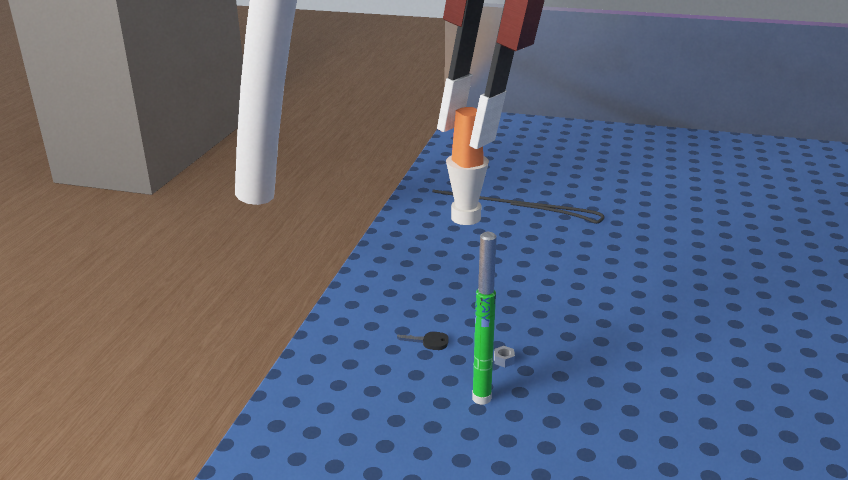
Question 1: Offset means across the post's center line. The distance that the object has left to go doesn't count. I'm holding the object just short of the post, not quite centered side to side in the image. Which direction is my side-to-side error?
Leftward.

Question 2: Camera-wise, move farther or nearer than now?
Nearer

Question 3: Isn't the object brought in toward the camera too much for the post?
No
